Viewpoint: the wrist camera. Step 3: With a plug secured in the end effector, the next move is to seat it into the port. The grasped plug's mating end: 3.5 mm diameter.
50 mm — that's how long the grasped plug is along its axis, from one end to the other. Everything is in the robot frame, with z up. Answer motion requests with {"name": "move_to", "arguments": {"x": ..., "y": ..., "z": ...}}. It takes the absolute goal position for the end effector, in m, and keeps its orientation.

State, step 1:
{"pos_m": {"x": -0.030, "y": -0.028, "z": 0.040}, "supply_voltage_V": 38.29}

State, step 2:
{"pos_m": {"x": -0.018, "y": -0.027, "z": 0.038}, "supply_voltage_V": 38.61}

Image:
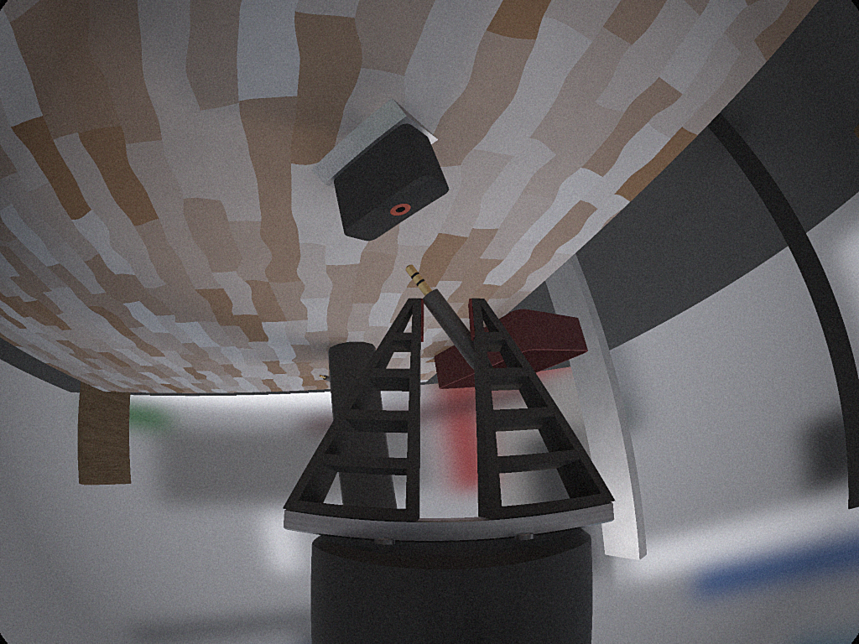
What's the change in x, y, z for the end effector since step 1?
{"x": 0.012, "y": 0.001, "z": -0.002}

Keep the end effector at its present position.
{"name": "move_to", "arguments": {"x": -0.018, "y": -0.027, "z": 0.038}}
